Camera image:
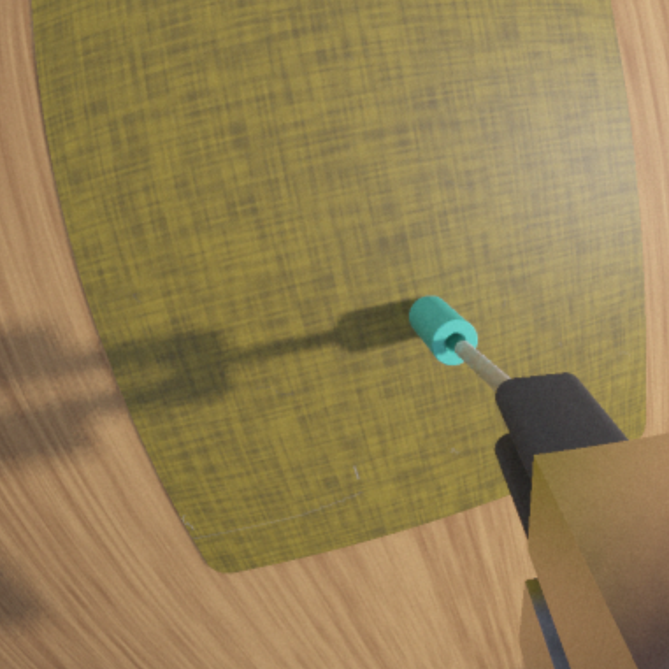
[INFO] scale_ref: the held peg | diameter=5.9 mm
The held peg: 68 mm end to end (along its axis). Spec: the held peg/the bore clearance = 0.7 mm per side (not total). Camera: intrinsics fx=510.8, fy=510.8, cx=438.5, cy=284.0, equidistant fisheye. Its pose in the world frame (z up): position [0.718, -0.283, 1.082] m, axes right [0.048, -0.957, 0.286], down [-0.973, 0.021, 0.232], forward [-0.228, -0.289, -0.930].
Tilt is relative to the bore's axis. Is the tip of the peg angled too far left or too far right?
Too far left
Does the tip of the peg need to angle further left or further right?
Further right
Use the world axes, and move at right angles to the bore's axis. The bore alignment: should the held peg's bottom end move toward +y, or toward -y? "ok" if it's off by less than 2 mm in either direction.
ok
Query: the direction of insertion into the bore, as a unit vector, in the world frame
[0.00, 0.00, -1.00]
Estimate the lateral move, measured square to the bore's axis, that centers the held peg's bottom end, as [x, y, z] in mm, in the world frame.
[-0.1, 0.6, 0.0]
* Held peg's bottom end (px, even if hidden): (461, 347)
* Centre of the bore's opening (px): (455, 343)
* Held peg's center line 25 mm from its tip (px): (492, 375)
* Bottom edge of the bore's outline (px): (455, 352)
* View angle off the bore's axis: 27°
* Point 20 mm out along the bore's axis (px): (475, 364)
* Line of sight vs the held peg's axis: 30°
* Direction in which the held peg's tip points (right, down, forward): [-0.33, -0.22, 0.92]
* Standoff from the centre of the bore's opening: 5.1 mm
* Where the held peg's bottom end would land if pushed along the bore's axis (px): (456, 342)
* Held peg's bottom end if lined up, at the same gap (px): (459, 348)
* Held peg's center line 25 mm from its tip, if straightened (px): (488, 376)
